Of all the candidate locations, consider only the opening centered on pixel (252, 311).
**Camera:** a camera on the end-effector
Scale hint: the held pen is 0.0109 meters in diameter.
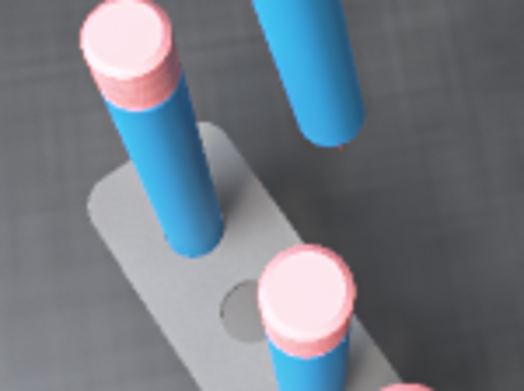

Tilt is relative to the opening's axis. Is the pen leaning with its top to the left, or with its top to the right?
Top to the left

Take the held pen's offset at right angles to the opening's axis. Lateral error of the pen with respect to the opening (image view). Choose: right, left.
Right

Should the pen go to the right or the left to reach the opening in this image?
The left

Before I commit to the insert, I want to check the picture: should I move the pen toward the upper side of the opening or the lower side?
Move it toward the lower side in the picture.

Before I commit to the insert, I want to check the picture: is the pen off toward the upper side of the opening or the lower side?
It's off toward the upper side in the picture.
